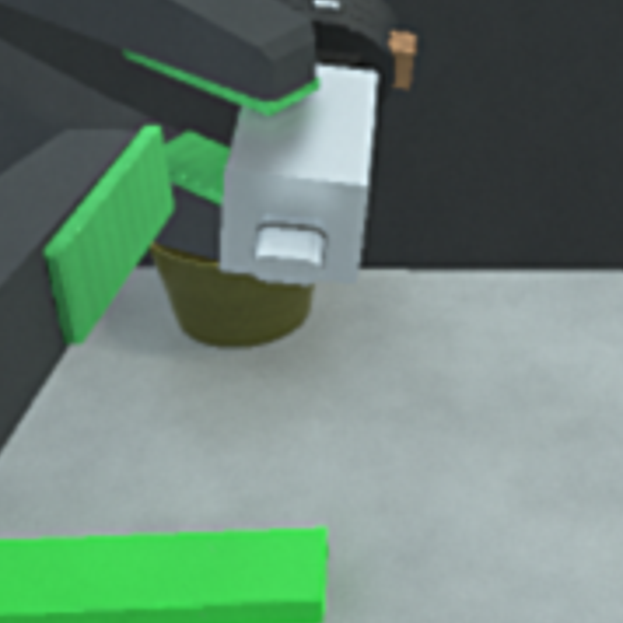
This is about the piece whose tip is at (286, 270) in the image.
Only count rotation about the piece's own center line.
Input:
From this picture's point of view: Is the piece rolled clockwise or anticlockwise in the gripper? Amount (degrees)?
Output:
clockwise, 8°

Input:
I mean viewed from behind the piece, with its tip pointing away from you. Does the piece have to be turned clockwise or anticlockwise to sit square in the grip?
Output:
clockwise

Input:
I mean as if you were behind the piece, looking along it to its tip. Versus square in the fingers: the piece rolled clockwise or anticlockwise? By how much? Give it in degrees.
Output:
anticlockwise, 8°

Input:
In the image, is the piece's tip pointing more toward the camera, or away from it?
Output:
toward
